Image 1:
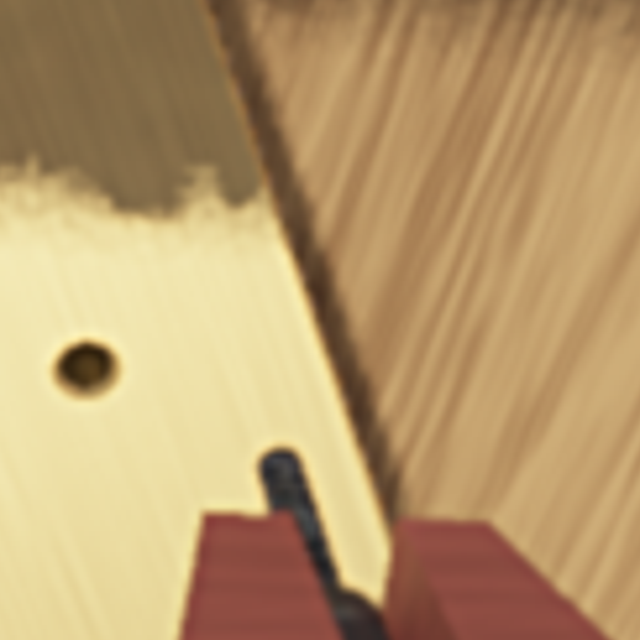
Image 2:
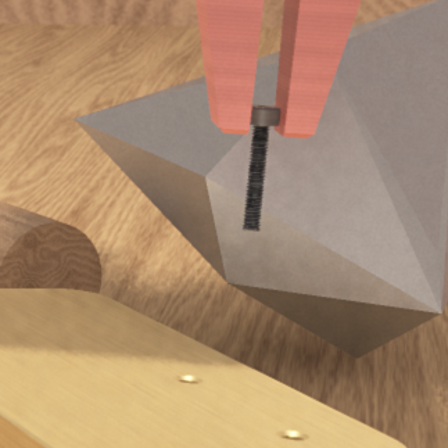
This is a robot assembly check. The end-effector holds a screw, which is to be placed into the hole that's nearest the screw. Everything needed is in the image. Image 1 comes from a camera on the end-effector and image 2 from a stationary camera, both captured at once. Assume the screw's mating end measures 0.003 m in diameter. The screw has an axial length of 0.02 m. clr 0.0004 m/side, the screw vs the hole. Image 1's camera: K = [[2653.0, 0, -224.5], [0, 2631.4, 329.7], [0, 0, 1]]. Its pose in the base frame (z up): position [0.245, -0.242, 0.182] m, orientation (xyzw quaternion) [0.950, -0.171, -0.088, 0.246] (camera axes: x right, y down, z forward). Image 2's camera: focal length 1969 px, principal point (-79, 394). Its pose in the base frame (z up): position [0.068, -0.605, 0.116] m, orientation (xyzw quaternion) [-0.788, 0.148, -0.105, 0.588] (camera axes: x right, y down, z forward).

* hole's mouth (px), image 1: (86, 370)
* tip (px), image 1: (279, 464)
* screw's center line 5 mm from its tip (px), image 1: (292, 508)
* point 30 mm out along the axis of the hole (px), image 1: (135, 618)
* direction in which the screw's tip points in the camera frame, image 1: [0.02, -0.46, 0.89]
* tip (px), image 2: (250, 230)
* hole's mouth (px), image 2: (188, 379)
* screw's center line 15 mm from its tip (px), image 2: (260, 139)
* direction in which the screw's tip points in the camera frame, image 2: [-0.06, 0.97, 0.24]
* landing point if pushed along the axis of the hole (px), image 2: (234, 372)
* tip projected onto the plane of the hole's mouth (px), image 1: (221, 279)
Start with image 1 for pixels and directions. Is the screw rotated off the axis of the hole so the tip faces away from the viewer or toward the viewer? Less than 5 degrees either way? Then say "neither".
neither
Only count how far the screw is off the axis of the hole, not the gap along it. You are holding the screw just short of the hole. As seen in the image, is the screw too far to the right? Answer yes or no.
Yes
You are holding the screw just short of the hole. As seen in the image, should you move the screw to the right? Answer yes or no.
No
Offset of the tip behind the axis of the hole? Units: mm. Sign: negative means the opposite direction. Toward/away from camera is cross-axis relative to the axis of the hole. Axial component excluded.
-4.3
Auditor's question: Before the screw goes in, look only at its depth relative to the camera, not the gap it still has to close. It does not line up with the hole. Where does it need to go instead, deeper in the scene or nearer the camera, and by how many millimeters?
Deeper in the scene, 4.3 mm
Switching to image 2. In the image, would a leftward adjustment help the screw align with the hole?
Yes
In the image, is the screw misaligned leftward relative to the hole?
No
